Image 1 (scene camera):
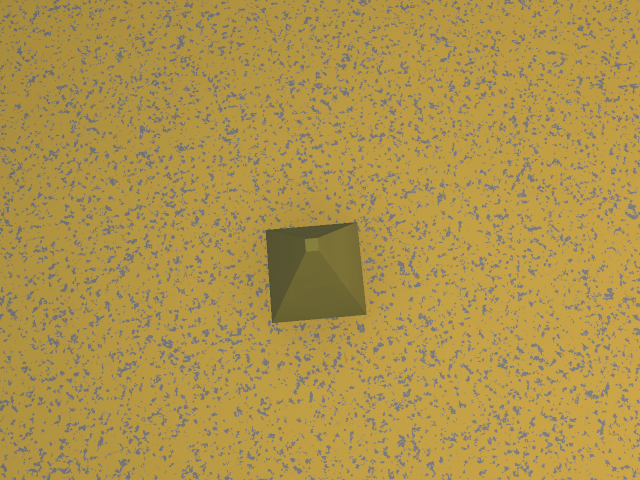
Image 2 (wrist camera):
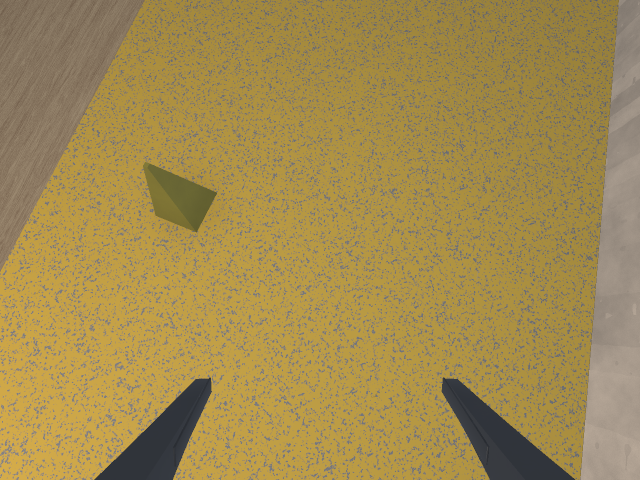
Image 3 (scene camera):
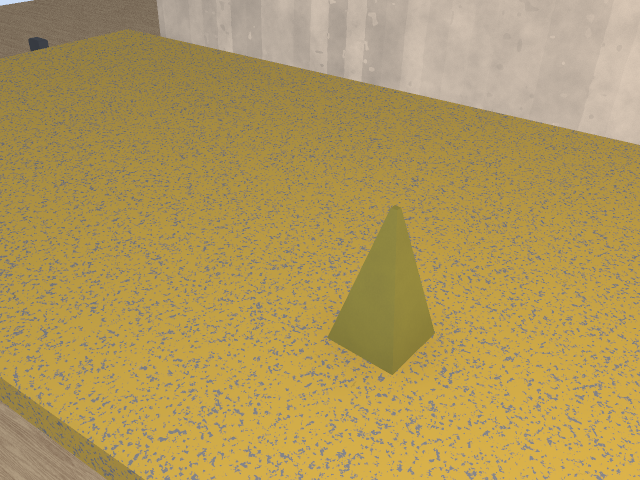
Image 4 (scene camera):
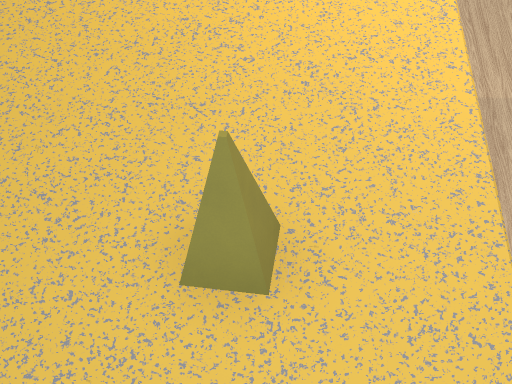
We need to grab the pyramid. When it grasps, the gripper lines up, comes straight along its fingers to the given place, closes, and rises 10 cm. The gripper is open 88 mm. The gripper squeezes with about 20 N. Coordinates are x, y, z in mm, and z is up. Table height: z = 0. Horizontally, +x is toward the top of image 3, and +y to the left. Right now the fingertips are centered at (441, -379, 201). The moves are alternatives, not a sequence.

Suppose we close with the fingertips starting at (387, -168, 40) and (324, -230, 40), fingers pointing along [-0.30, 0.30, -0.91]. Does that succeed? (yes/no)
yes

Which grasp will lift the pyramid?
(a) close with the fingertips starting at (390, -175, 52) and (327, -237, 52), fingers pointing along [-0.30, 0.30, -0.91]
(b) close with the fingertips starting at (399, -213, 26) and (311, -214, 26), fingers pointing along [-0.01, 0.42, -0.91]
(a)

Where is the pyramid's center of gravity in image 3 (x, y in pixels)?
(385, 304)

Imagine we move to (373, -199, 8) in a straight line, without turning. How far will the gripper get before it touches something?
About 235 mm

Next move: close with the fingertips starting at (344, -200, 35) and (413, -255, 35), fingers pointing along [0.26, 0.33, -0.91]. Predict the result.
A finger hits the pyramid on the way in.

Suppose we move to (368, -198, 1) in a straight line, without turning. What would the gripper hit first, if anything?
The pyramid
